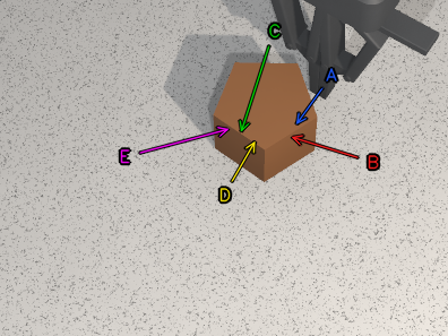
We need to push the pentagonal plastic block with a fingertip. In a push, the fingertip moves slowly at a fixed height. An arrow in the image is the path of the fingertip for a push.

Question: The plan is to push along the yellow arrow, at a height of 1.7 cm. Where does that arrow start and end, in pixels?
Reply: From (232, 181) to (254, 142)

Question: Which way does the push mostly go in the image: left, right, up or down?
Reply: up

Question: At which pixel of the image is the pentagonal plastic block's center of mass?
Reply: (265, 118)

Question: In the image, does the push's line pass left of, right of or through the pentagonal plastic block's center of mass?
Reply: Through it

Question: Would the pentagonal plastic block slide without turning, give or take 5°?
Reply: Yes
